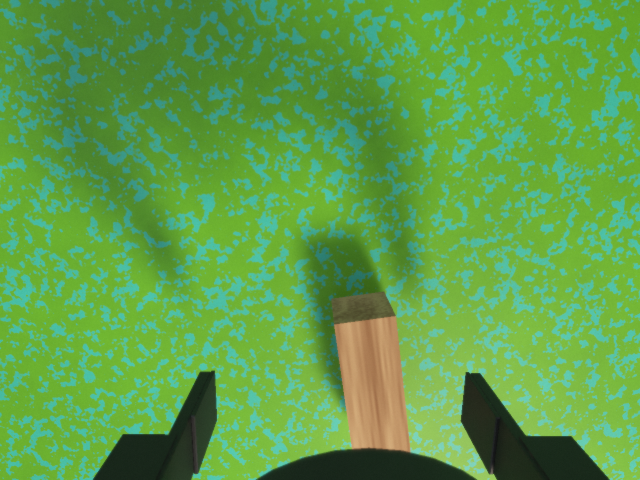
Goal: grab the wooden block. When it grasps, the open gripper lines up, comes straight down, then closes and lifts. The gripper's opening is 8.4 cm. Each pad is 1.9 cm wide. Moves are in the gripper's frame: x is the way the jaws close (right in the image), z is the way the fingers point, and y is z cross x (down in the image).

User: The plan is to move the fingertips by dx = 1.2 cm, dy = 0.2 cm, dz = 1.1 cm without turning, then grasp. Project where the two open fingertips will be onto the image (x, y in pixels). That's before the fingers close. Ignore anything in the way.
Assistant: (257, 383) and (485, 385)

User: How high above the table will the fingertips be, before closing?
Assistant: 2.2 cm

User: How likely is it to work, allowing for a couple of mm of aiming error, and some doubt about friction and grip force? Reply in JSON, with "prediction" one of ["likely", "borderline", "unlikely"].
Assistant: {"prediction": "likely"}
